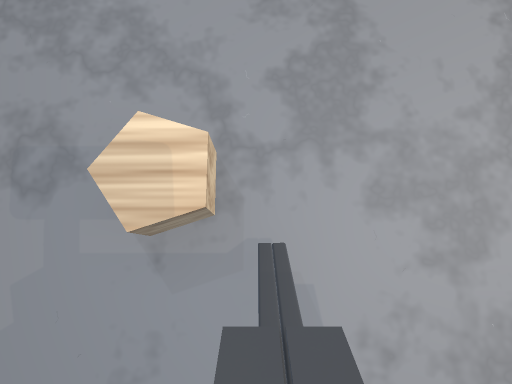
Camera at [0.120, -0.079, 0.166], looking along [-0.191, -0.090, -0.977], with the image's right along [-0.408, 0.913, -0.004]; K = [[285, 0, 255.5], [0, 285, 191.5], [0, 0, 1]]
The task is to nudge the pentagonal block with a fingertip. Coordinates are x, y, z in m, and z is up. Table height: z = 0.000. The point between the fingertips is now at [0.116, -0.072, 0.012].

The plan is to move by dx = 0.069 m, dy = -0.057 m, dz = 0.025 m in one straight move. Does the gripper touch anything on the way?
No.

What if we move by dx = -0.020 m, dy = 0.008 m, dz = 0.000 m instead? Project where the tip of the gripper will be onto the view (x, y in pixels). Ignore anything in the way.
[301, 224]
